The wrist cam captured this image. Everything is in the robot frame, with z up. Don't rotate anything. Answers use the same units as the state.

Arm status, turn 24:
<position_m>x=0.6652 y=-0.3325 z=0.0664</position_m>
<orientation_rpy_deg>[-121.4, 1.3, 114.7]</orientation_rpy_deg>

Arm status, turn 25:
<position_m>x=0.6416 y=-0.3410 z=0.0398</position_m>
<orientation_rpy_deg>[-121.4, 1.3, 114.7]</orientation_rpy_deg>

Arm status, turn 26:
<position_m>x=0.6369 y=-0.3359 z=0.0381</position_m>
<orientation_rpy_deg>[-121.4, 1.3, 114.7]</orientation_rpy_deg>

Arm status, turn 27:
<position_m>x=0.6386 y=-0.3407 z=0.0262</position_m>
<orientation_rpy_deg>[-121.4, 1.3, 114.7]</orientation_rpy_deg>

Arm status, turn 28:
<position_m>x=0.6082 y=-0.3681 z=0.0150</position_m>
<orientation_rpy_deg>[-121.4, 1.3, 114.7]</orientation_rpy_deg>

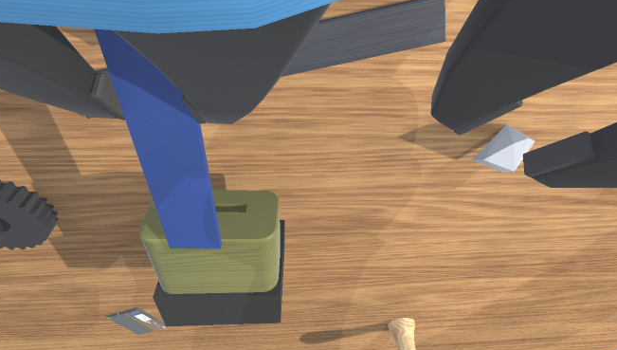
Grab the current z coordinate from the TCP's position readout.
0.0150 m
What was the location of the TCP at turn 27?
x=0.6386 y=-0.3407 z=0.0262
